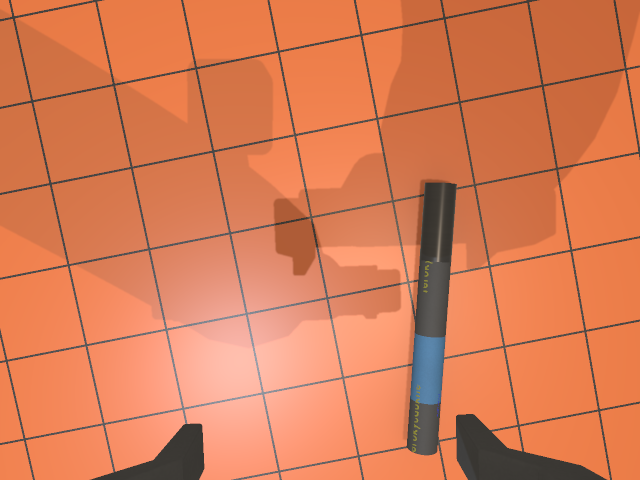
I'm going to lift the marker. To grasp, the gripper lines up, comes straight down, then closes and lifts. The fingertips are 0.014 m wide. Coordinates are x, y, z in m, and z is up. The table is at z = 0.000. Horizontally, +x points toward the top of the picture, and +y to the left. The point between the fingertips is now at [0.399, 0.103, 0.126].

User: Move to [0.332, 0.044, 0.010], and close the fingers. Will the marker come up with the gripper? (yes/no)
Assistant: no

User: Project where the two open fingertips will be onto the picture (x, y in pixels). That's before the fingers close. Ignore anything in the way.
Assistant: [368, 472] and [508, 467]

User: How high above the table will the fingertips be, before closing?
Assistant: 0.010 m
